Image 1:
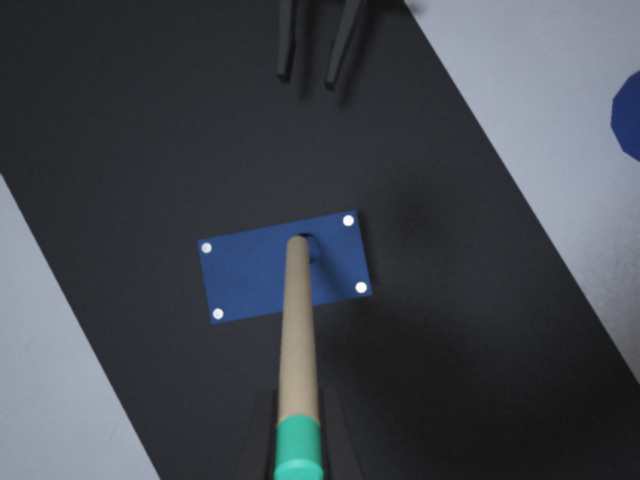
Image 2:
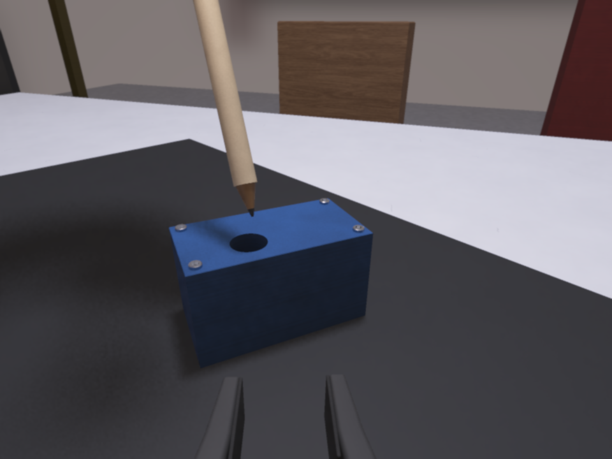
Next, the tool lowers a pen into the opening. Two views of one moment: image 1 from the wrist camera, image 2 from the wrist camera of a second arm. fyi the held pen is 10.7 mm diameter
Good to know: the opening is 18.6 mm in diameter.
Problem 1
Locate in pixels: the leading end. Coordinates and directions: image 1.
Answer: [297, 234]
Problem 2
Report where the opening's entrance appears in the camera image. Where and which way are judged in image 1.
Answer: [304, 248]
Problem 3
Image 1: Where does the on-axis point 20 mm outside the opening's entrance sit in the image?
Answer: [300, 248]
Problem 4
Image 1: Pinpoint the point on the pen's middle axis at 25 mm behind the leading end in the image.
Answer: [297, 254]
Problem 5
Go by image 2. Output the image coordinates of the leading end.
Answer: [252, 216]
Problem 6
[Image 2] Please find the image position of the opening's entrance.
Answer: [248, 242]
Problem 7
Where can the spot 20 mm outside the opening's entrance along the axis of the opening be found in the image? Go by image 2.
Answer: [246, 204]
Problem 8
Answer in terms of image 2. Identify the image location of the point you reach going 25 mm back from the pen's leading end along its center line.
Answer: [240, 161]
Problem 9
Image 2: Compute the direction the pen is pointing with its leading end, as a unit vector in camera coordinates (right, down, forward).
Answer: [0.20, 0.98, 0.07]
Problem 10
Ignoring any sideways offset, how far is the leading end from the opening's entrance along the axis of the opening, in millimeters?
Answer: 17 mm
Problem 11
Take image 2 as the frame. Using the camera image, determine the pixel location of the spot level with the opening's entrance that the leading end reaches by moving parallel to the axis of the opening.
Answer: [254, 249]
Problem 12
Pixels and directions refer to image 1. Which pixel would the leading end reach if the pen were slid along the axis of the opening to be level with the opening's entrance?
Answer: [301, 236]
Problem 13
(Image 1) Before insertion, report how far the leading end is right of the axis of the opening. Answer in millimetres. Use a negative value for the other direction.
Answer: -2
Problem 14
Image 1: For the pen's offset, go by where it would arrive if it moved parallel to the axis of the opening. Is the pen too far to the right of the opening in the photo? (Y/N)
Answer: N
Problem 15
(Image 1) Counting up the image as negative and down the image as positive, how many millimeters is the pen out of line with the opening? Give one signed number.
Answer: -7 mm
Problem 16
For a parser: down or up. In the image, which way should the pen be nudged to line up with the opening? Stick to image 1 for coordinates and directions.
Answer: down
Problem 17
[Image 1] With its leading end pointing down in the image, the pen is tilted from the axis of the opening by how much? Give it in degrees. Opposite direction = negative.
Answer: -25
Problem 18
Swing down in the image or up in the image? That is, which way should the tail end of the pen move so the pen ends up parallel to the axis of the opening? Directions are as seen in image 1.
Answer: up
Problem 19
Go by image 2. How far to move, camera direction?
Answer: 7 mm away from the camera.
